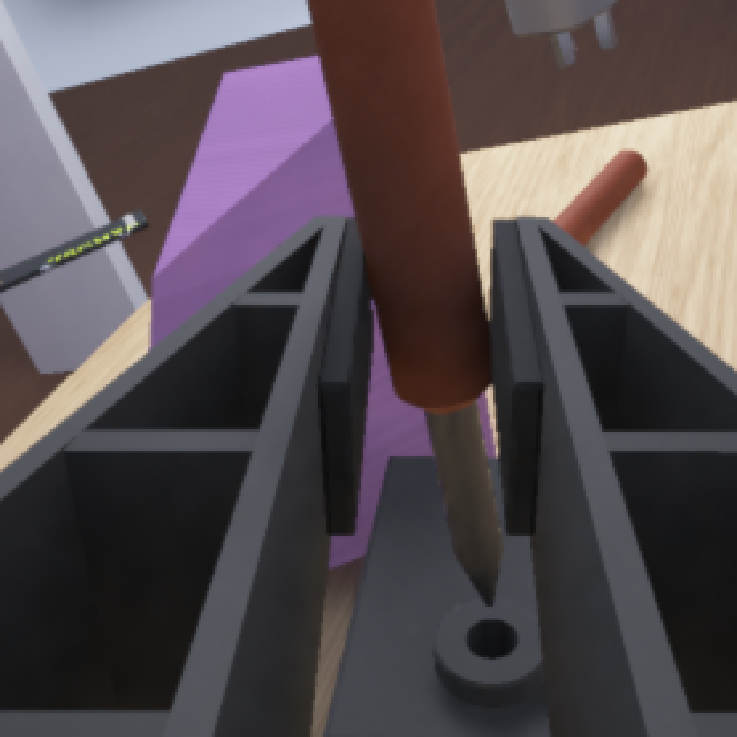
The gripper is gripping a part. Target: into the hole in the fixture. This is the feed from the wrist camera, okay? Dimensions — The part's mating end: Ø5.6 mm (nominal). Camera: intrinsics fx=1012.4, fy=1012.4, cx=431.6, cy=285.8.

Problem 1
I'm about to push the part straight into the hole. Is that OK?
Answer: No. Tilt the part's back end 7° right, pivoting on its tip. Then slide it straight in.

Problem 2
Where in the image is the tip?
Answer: (489, 605)

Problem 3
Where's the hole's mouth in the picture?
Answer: (491, 638)

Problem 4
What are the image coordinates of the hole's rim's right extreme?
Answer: (518, 637)

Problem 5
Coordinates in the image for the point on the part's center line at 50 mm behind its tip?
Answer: (411, 208)

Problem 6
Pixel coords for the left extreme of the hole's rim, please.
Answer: (465, 639)

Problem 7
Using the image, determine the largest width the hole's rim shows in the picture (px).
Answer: 53 px

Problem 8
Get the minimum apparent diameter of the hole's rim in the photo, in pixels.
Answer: 41 px

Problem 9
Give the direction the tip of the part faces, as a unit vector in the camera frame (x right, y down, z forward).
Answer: [0.17, 0.88, 0.44]

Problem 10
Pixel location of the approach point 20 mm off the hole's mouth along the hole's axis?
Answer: (485, 505)

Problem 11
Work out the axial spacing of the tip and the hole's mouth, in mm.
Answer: 5 mm

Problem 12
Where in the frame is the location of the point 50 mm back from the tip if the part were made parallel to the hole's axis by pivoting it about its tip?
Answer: (472, 206)

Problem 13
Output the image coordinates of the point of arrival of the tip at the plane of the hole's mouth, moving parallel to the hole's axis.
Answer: (491, 637)

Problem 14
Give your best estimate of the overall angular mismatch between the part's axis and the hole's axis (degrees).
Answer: 7°
